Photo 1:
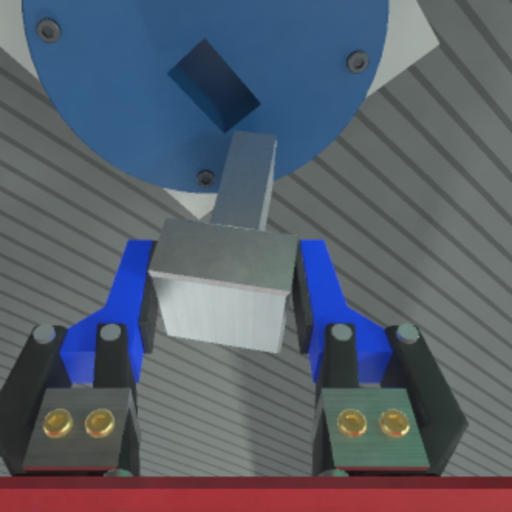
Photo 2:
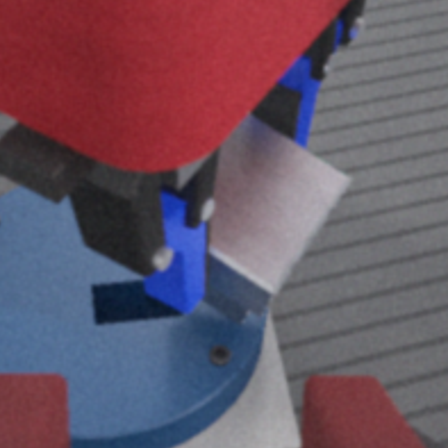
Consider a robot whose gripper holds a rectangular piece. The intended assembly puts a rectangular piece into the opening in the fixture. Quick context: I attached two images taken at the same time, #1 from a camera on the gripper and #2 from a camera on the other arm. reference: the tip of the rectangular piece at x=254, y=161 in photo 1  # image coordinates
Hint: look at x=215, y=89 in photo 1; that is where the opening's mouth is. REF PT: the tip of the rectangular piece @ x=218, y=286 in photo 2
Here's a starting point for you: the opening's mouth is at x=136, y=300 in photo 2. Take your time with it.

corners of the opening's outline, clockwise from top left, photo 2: x=90, y=284, x=177, y=275, x=183, y=316, x=94, y=325
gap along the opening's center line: 8.7 mm
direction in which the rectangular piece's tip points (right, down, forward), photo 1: [0.19, -0.81, 0.55]
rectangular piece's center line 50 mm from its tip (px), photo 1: x=227, y=282

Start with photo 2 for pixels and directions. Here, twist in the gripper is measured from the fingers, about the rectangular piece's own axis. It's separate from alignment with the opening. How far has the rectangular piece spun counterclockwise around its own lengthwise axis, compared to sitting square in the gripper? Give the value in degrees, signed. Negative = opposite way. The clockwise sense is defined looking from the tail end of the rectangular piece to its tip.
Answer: +1
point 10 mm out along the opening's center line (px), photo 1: x=215, y=102

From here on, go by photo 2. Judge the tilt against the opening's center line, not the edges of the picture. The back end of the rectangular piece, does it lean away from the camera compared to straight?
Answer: No
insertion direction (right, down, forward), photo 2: [0.00, 0.53, 0.85]
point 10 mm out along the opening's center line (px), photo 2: x=134, y=280

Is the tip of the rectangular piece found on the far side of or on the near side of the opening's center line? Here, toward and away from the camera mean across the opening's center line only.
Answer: near side

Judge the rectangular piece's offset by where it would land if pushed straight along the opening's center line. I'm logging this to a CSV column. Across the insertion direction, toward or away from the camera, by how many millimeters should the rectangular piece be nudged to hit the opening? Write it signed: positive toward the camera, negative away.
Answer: -1.7
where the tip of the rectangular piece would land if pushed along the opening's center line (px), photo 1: x=252, y=149

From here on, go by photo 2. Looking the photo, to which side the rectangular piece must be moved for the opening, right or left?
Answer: Left

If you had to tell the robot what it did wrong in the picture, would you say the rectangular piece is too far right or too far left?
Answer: I'd say it's too far right.

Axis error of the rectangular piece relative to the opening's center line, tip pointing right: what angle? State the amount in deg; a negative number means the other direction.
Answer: -4

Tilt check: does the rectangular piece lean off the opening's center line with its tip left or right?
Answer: left

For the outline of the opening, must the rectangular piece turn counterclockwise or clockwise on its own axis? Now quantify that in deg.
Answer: counterclockwise, 41°
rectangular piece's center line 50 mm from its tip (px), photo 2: x=242, y=213
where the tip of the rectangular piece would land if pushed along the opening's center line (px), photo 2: x=217, y=303
